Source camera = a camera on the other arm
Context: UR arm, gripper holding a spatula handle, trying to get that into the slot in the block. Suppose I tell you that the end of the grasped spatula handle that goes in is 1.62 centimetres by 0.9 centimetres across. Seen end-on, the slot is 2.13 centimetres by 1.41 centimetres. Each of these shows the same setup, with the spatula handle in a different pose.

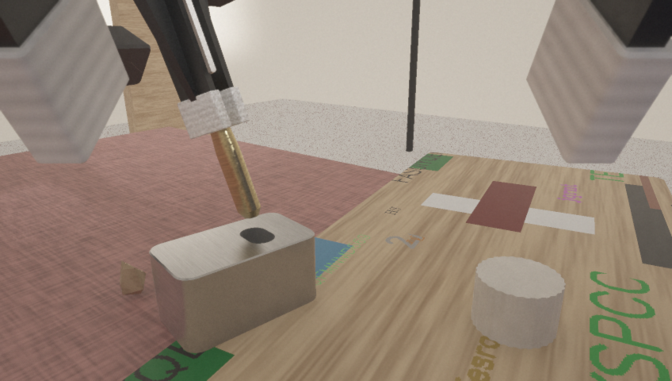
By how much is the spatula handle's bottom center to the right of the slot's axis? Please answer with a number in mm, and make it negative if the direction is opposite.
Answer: -2.0

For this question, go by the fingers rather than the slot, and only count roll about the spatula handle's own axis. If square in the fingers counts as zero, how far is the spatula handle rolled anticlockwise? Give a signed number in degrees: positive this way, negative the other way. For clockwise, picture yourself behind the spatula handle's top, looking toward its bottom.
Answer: -28

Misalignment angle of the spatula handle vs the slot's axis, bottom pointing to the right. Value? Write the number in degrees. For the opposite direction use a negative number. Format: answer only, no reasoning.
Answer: 16

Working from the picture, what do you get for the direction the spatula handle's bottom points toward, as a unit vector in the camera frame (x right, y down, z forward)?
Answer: [0.30, 0.93, 0.20]

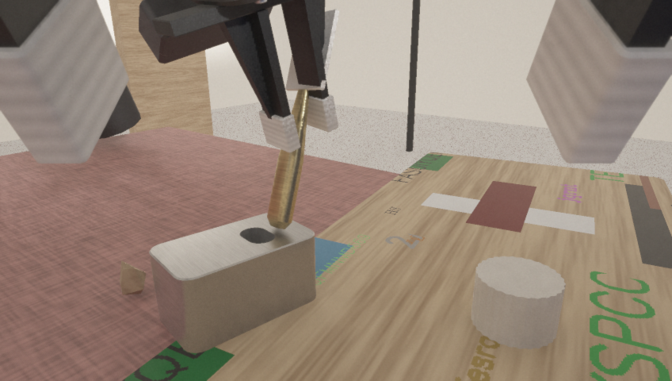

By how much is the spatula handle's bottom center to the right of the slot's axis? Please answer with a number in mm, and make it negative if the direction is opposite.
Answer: 10.7

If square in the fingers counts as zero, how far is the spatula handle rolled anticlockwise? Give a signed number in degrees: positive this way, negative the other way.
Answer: 4

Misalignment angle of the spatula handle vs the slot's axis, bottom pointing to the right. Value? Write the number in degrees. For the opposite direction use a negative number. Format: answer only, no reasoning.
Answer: -14

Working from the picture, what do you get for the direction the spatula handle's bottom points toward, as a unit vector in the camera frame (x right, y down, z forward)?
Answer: [-0.19, 0.98, 0.03]

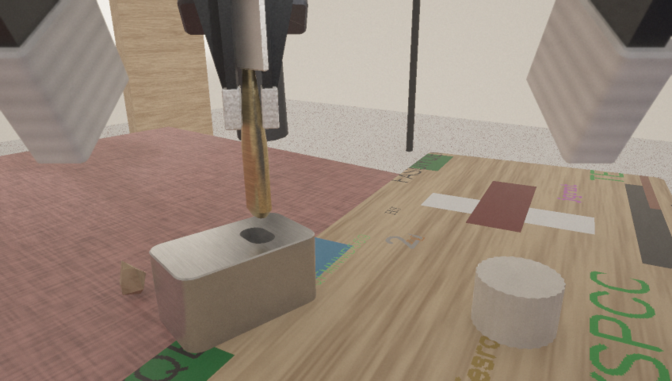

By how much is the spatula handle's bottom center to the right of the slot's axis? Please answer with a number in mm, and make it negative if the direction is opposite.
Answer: 1.9

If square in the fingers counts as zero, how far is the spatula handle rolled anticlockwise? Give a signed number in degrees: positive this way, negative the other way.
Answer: 32

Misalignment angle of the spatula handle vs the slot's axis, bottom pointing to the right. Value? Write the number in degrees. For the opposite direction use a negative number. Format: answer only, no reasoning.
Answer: 1

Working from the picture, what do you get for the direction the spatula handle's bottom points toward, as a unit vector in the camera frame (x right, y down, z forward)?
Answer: [0.01, 0.94, 0.33]
